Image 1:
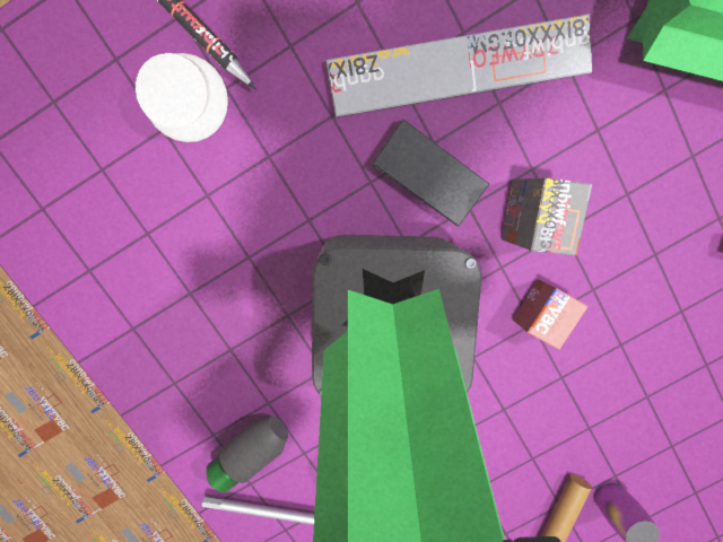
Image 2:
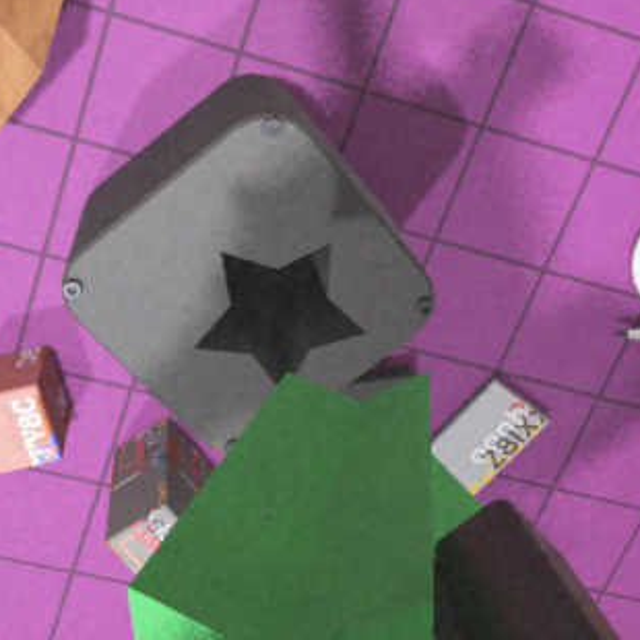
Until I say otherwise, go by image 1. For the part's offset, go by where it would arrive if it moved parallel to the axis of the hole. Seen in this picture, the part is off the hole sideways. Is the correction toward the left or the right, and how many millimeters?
Toward the right, 2.6 mm
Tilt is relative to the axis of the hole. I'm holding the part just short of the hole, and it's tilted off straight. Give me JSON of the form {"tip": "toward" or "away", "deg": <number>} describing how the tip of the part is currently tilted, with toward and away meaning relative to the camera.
{"tip": "toward", "deg": 25}
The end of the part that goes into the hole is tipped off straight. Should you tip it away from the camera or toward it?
away
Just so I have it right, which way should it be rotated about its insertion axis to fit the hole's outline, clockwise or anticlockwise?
Clockwise
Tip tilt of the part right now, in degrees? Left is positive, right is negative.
-7°
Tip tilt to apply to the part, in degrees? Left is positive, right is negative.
+7°
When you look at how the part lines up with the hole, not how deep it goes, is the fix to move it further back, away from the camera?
Yes
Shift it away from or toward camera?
Away
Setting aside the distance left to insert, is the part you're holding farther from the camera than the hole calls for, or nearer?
Nearer
